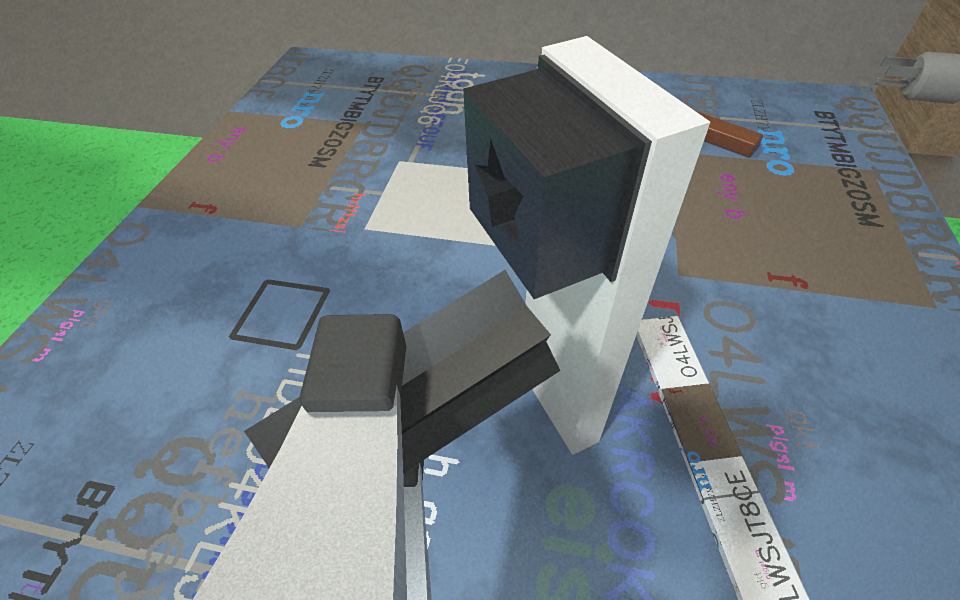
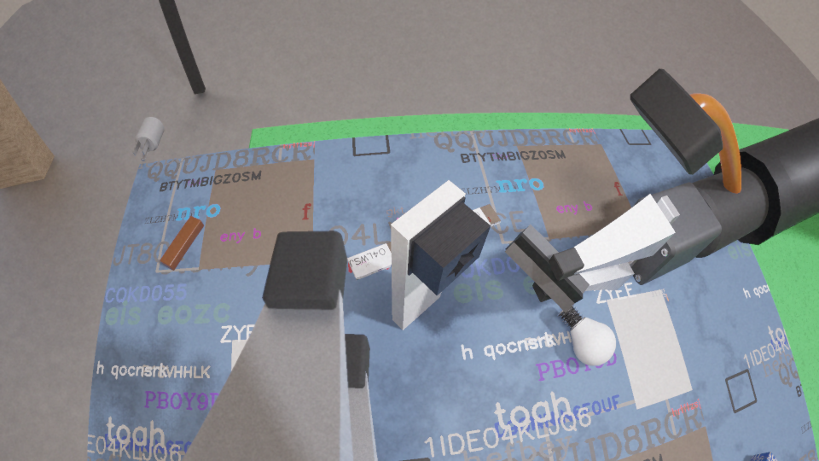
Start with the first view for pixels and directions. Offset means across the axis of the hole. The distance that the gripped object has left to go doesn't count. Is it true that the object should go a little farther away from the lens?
Yes
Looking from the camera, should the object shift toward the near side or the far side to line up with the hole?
Far side
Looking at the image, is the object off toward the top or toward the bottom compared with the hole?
It's off toward the bottom of the image.
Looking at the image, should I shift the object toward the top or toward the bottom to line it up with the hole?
Shift it toward the top of the image.
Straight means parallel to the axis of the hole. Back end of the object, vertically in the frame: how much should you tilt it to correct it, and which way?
11.7°, up
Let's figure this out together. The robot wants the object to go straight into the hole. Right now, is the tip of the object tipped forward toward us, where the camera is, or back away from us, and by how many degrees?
Forward toward us, 8.0 degrees.
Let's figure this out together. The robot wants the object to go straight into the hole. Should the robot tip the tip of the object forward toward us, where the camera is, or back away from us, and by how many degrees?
Back away from us, 8.0 degrees.
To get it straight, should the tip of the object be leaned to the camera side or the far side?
Lean it 8.0° to the far side.
